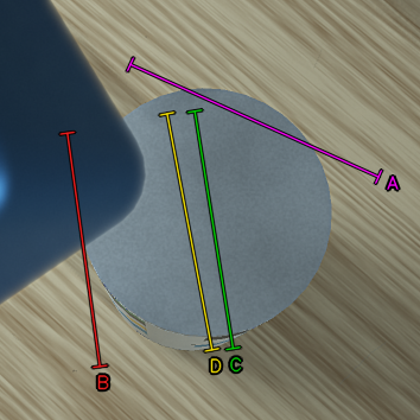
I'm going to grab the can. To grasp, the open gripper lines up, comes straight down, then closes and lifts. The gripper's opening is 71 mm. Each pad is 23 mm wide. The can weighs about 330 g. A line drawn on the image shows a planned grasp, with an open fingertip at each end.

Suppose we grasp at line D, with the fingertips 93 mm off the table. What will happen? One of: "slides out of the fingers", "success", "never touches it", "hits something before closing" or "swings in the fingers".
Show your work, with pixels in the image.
Open fingertips: [167, 113] and [212, 349]
Way in: clear.
The fingers overlap it by 29 mm from their tips.
Width at the pads: 65 mm
Once gripped, the pads press on it head-on.
Weight: about 330 g
Center of mass: [196, 242], 3 mm horizontally from the middle of where it's gripped
The pads can hold that.
Answer: success
